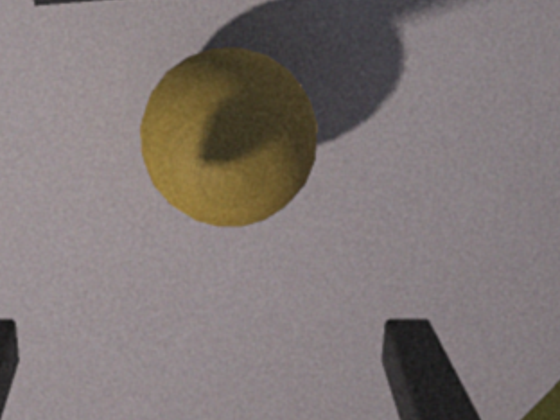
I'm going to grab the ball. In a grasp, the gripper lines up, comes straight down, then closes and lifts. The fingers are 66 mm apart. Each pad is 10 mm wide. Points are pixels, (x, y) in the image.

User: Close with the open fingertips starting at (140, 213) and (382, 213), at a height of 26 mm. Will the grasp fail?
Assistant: Yes.
